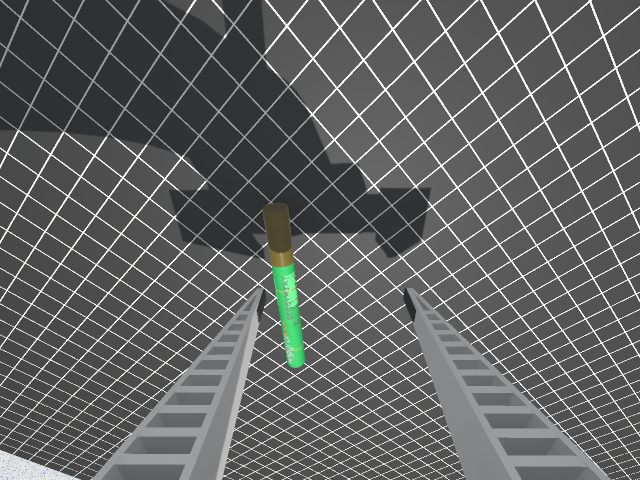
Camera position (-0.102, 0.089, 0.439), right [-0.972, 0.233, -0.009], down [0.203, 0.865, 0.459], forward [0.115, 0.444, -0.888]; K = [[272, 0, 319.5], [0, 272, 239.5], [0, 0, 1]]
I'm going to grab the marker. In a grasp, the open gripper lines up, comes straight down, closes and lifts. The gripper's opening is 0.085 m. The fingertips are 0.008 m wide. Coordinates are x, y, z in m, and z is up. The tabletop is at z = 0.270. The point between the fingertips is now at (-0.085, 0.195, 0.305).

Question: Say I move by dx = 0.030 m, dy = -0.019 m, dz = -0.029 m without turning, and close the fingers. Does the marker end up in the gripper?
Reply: Yes
